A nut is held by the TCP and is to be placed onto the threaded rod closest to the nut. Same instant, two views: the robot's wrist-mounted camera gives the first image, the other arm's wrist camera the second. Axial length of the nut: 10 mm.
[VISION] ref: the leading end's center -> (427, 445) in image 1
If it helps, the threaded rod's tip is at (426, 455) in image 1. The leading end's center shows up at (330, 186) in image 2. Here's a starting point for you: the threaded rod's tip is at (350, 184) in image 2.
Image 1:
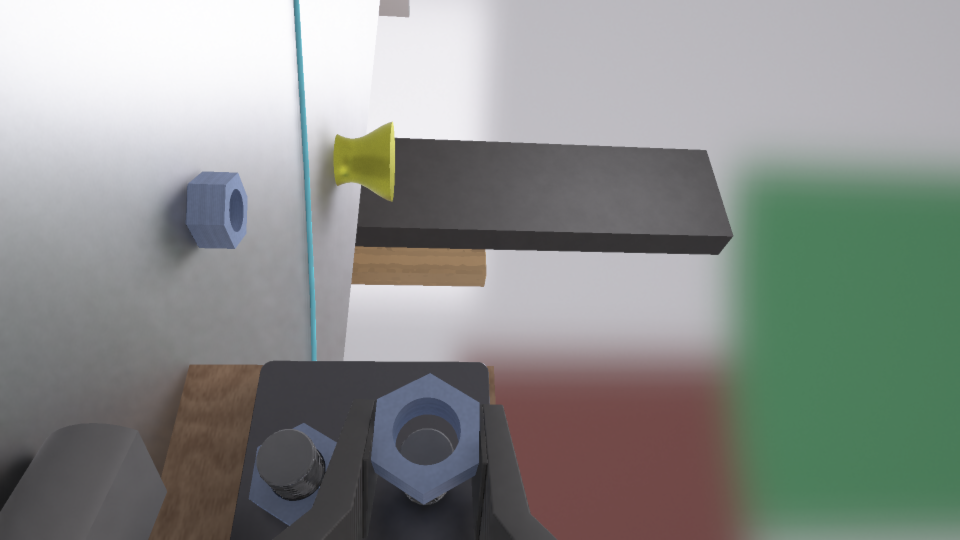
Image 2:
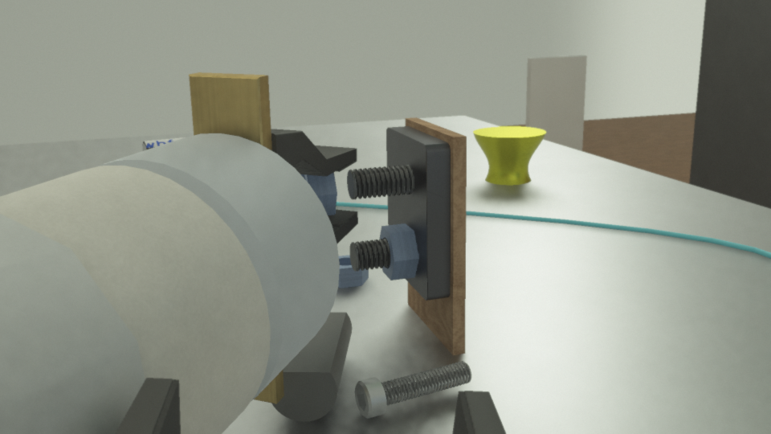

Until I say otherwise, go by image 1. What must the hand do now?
It's lined up and straight, so guide it straight on.
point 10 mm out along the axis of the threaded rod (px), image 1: (427, 441)
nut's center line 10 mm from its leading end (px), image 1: (426, 430)
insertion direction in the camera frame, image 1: [-0.08, 0.53, 0.85]
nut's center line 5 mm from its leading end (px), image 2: (317, 187)
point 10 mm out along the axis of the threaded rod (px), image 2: (324, 186)
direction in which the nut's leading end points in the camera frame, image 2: [0.96, -0.11, 0.27]
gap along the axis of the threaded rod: 7.6 mm
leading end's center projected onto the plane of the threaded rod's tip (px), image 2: (350, 184)
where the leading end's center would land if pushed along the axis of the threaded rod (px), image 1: (426, 455)
